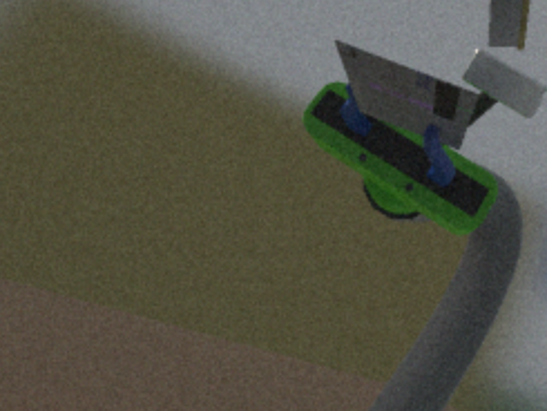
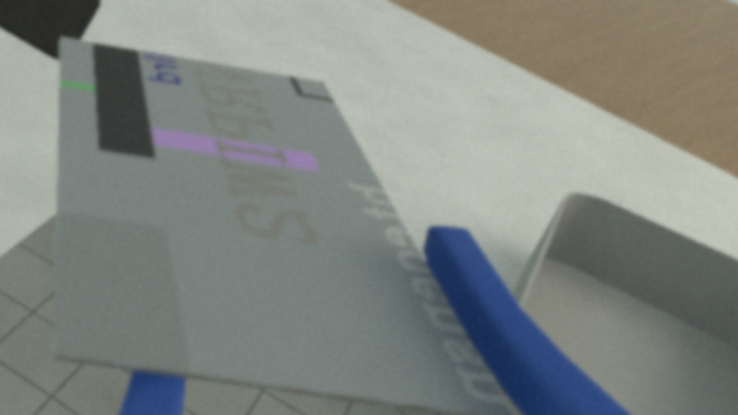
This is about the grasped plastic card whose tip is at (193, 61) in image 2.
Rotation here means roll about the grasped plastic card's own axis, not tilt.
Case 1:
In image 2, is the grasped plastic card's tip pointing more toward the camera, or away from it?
Away
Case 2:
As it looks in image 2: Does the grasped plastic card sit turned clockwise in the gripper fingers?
Yes
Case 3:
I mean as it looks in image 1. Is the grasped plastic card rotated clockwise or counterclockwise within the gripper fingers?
Counterclockwise
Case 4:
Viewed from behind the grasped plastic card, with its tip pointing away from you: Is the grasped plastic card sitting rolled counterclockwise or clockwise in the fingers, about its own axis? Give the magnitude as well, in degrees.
Clockwise, 10.6 degrees
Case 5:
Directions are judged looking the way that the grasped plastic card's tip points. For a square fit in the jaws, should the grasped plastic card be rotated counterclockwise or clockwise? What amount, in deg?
Counterclockwise, 10.6 degrees
